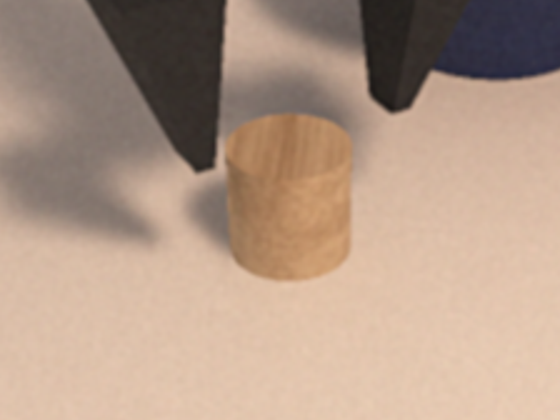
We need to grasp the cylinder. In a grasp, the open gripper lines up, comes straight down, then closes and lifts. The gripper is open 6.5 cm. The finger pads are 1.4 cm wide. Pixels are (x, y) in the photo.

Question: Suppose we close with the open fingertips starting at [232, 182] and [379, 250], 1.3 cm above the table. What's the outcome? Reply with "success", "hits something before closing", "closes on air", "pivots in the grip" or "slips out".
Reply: success
